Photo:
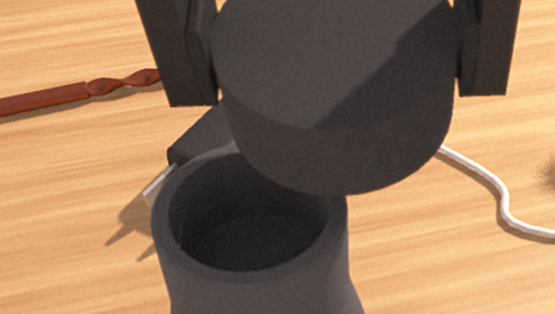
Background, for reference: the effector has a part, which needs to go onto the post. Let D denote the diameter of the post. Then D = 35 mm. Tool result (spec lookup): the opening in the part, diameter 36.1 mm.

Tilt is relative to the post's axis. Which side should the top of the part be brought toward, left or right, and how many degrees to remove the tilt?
Right, 2.6°
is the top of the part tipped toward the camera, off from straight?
yes
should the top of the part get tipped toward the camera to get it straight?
no
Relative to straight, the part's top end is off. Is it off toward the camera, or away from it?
toward
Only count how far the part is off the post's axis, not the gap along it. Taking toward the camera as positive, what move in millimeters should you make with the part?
11 mm
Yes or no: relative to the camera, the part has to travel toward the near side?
Yes
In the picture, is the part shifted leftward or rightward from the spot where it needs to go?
It's shifted rightward.
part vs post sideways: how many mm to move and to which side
18 mm, left
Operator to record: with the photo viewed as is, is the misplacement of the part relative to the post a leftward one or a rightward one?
Rightward
